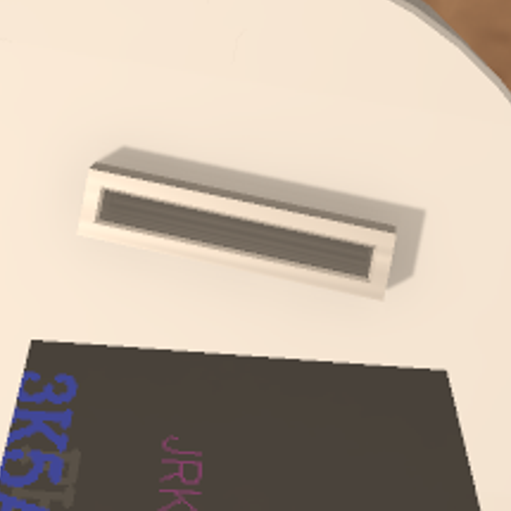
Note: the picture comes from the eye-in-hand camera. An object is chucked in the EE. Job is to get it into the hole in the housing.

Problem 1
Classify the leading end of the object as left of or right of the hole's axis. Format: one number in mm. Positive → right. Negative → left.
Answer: 2.8

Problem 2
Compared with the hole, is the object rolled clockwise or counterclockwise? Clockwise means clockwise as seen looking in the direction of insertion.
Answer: Counterclockwise

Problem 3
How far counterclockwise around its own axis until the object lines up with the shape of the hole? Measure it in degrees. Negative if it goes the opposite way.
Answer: -5

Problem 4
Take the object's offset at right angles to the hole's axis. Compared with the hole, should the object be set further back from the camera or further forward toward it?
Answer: Further back

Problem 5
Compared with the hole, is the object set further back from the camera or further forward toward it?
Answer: Further forward

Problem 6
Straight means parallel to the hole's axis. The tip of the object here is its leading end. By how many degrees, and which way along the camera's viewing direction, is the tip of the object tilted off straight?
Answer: 17° toward the camera

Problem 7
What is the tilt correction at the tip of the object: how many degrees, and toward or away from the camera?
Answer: 17° away from the camera

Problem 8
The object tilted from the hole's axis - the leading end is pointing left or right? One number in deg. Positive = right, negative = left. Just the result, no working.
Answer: -10

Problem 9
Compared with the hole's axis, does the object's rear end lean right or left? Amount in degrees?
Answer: Right, 10°
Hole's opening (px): (234, 234)
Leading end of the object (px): (238, 367)
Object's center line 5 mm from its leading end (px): (238, 431)
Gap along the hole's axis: 36.4 mm
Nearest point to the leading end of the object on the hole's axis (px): (176, 405)
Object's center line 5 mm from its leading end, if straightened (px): (230, 403)
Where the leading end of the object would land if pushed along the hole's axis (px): (275, 208)
